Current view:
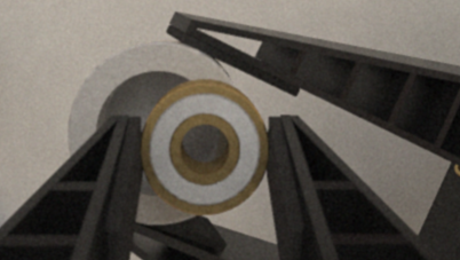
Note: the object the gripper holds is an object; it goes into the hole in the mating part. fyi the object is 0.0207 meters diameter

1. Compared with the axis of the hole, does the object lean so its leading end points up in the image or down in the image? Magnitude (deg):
0°
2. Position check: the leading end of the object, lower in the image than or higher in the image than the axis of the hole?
lower
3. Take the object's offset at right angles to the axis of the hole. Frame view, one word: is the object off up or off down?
down
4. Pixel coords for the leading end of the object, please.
[204, 138]
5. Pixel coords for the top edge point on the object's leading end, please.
[204, 78]
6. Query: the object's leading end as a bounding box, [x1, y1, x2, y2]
[145, 79, 264, 199]
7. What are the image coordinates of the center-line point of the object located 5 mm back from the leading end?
[204, 144]
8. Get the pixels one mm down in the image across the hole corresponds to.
5.8
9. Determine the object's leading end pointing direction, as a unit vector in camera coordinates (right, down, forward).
[-0.01, 0.07, 1.00]
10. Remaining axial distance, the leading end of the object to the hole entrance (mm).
Unclear from nearly end-on: probably 0 to 3 mm. A side view would settle it.
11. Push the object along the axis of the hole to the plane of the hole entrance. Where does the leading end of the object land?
[204, 138]
